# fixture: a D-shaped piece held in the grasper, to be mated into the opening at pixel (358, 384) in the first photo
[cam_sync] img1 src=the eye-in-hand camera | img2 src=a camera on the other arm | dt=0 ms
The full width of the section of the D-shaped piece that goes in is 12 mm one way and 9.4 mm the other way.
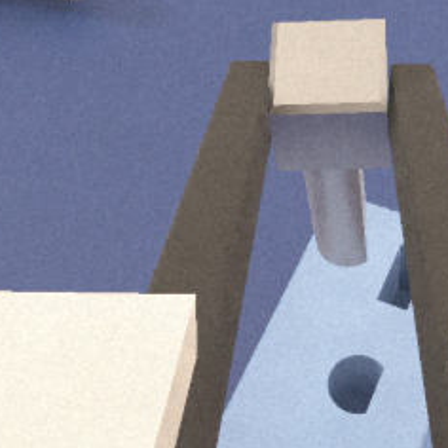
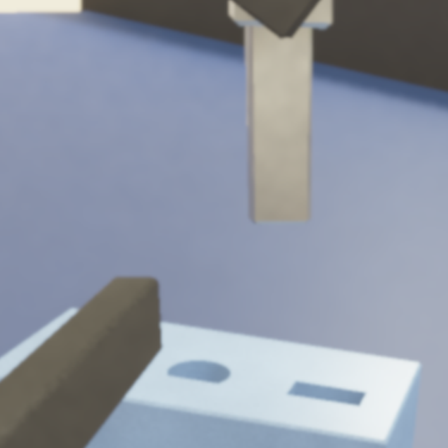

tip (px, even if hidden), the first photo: (348, 239)
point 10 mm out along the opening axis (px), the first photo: (358, 361)
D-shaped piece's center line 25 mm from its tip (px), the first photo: (339, 167)
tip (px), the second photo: (279, 220)
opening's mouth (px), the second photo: (199, 372)
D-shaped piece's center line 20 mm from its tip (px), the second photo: (279, 116)
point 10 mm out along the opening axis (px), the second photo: (200, 325)
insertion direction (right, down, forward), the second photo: [-0.11, 0.94, 0.33]
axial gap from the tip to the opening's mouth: 31 mm
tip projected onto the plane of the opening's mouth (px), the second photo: (271, 369)
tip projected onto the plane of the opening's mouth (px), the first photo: (349, 318)

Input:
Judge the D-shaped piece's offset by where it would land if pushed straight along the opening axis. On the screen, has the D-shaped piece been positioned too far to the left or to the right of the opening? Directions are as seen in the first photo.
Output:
It has been positioned too far to the left.

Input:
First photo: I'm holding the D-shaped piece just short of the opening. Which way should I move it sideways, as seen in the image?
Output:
Right.

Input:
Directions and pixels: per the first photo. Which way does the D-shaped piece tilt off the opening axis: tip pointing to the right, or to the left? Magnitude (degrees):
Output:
right, 3°

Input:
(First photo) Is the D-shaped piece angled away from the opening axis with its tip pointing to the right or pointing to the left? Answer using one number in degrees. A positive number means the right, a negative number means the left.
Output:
3

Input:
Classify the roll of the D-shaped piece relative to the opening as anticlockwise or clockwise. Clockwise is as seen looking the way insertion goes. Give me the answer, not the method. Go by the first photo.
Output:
anticlockwise

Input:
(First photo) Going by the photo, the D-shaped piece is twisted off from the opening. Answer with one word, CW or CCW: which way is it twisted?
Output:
CCW

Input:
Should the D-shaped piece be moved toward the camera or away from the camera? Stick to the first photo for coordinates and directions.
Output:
toward the camera

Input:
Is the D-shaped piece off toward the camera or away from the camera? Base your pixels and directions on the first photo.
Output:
away from the camera

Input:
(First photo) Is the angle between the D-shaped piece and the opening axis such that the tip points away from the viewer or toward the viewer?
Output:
away

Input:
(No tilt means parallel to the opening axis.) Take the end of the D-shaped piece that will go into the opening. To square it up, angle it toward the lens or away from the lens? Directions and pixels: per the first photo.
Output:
Toward the lens
